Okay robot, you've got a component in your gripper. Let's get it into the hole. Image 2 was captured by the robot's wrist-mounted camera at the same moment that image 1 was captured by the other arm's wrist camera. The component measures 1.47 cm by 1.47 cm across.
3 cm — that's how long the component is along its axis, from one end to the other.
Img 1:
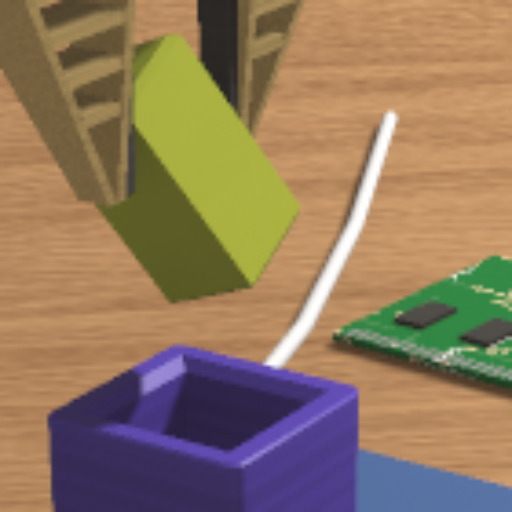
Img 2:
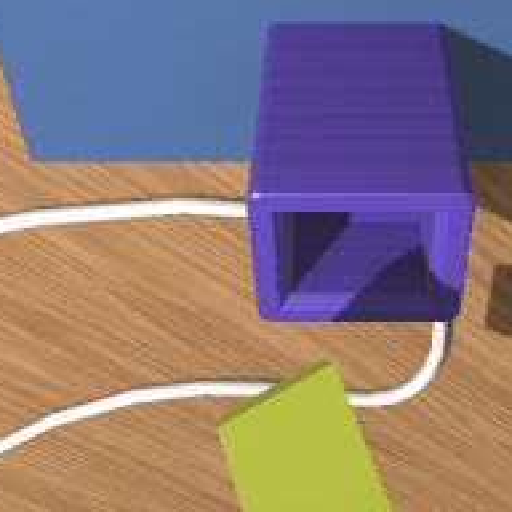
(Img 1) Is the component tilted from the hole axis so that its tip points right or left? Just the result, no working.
right
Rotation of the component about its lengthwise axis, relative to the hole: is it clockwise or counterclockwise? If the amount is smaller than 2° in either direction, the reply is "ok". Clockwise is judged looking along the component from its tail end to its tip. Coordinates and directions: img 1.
ok
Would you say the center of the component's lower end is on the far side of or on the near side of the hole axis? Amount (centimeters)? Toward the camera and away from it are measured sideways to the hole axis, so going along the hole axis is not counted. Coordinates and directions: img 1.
far side, 1.0 cm
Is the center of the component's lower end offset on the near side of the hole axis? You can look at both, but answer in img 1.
no
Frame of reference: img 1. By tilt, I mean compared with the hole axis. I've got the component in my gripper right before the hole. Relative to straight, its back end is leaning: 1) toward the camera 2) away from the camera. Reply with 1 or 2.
1
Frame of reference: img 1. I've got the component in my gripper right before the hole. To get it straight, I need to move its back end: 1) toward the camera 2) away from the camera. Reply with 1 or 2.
2
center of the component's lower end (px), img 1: (239, 260)
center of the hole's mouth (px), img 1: (204, 401)
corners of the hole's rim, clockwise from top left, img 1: (94, 410), (185, 360), (313, 391), (225, 445)
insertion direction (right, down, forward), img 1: [0.02, 0.85, 0.53]
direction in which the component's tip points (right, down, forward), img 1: [0.56, 0.62, 0.55]
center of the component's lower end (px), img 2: (272, 389)
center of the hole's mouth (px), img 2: (359, 263)
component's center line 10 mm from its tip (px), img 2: (305, 482)
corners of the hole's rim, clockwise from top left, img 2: (284, 218), (436, 218), (428, 304), (289, 304)
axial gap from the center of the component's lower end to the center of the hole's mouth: 1.5 cm
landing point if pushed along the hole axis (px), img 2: (281, 272)
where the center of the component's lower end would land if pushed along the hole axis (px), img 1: (239, 370)
